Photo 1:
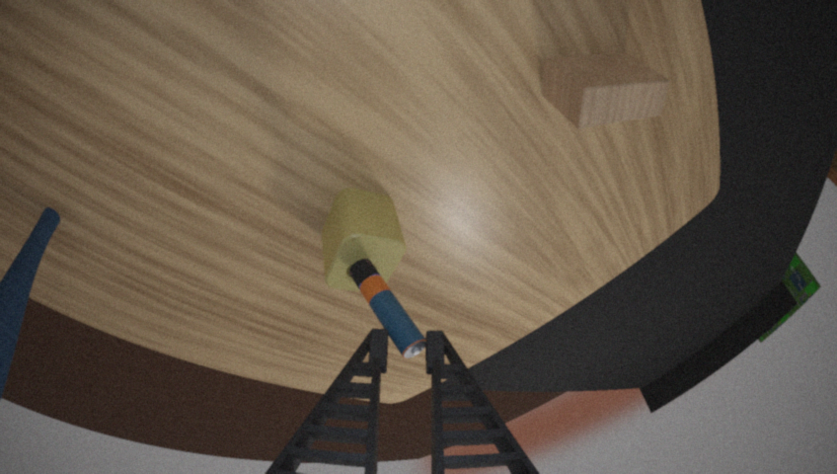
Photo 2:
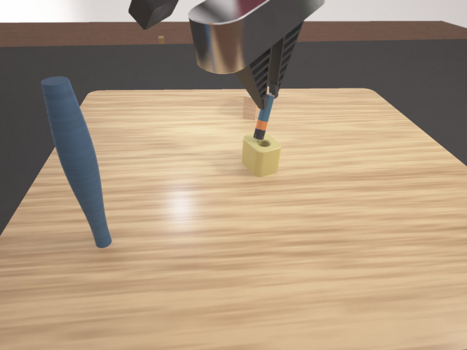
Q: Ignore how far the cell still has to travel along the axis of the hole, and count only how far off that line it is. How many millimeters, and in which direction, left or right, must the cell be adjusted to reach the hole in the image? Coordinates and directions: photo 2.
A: 6.1 mm, right
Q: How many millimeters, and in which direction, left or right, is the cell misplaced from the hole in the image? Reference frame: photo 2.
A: 6.1 mm, left
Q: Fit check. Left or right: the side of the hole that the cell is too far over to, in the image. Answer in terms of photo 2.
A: Left
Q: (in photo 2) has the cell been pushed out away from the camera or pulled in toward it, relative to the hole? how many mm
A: pushed out away from the camera, 3.3 mm
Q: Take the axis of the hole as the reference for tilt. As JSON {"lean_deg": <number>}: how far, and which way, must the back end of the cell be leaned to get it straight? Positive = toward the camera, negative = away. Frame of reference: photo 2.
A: {"lean_deg": 17}
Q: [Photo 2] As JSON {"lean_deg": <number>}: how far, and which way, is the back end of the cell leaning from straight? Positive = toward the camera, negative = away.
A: {"lean_deg": -17}
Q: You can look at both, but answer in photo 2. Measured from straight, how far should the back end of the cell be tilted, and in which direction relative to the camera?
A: 17°, toward the camera
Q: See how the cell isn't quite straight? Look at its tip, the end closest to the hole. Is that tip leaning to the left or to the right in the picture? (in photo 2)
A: Left
